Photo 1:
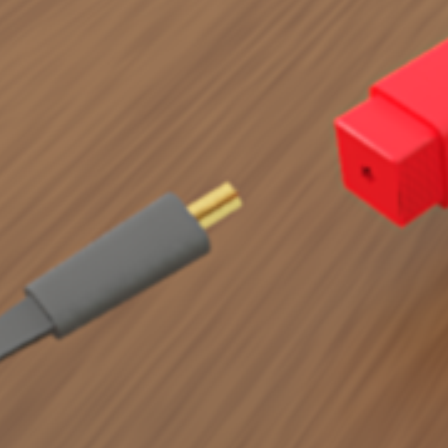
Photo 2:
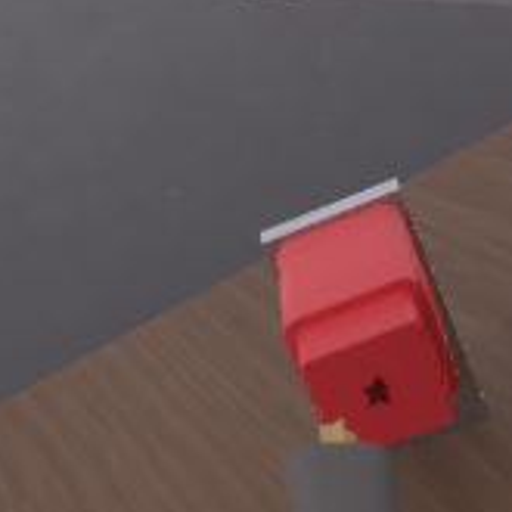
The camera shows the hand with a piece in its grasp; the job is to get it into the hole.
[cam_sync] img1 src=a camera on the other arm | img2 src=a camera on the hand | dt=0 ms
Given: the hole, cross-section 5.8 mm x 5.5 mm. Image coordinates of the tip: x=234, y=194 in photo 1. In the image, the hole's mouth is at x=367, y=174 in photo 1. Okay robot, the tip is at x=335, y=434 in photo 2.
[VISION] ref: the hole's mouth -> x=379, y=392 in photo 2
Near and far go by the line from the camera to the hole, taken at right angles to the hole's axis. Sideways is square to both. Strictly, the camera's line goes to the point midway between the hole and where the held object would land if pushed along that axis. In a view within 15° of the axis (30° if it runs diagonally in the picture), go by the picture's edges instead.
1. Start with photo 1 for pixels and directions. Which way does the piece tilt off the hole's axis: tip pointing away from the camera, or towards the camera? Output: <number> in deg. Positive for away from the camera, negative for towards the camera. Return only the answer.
0
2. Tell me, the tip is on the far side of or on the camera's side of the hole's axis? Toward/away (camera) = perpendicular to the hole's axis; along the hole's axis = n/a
Camera's side
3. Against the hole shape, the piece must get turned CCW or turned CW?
CCW
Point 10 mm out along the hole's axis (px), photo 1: x=328, y=200
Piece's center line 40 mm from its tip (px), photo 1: x=36, y=317
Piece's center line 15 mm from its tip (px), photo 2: x=343, y=494
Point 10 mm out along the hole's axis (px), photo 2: x=385, y=424
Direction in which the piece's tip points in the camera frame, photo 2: [0.00, -0.45, 0.89]
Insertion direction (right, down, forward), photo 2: [0.00, -0.45, 0.89]
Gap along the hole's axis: 27 mm
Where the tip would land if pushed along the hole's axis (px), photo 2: x=323, y=345
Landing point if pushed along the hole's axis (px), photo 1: x=347, y=124
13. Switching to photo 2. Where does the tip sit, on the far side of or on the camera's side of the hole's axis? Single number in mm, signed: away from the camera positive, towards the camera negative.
-9
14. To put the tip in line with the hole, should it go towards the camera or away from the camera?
Away
